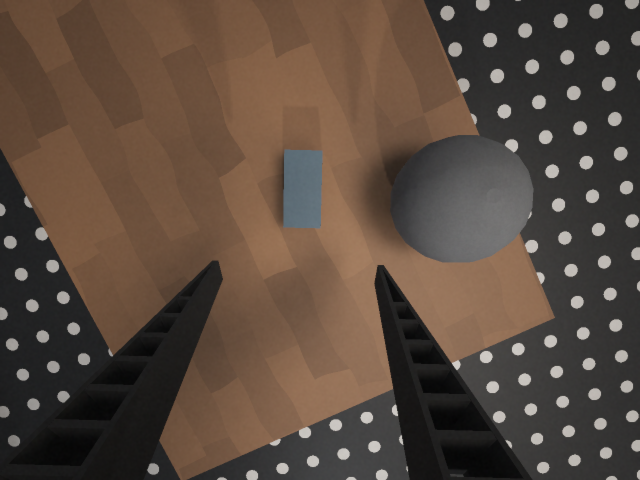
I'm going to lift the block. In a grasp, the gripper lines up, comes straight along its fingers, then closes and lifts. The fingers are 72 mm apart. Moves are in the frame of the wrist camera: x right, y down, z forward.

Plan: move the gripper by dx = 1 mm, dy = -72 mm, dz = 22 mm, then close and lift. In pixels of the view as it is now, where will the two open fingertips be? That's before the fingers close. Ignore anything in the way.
(237, 133) and (369, 137)

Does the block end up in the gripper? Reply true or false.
false

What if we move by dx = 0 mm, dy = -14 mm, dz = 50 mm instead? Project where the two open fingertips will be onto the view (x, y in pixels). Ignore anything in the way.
(249, 240) and (359, 243)

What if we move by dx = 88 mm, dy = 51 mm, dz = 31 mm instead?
(392, 351) and (516, 355)

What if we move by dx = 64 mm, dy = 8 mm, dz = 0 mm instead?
(359, 287) and (514, 292)

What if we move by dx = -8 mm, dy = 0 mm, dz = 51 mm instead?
(236, 261) and (346, 264)

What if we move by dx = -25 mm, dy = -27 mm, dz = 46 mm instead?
(208, 220) and (321, 222)

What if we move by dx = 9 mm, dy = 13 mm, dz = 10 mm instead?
(247, 293) and (390, 296)

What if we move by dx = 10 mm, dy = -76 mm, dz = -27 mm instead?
(219, 68) and (418, 73)
